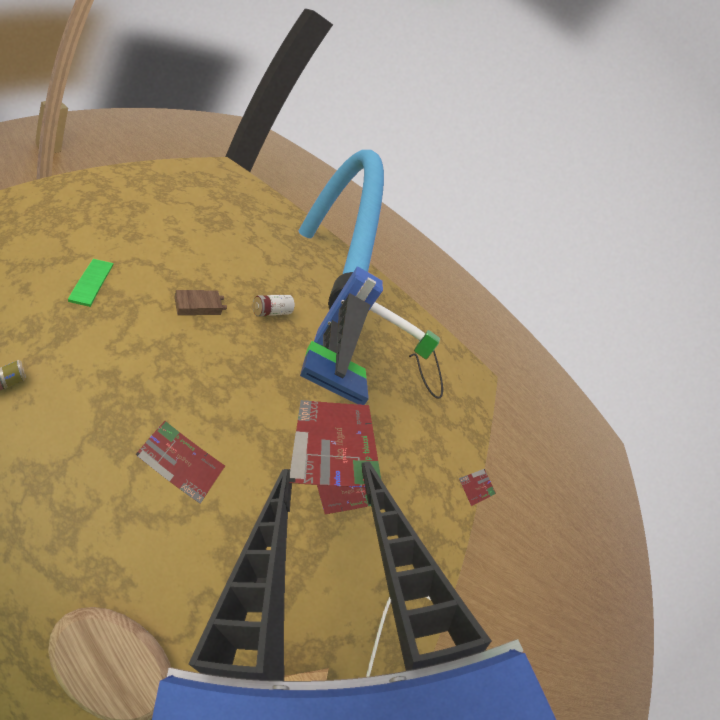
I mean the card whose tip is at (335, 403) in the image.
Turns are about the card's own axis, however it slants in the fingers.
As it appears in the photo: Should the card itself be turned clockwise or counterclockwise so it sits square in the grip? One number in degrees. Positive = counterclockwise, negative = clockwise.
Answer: +10
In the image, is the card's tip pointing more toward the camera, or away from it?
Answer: away
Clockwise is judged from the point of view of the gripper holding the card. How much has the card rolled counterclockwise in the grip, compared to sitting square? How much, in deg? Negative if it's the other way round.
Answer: -10
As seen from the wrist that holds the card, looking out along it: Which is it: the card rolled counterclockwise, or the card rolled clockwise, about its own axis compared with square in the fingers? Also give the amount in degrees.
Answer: clockwise, 10°
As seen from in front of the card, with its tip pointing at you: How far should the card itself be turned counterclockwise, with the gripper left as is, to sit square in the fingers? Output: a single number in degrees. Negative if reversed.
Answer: -10
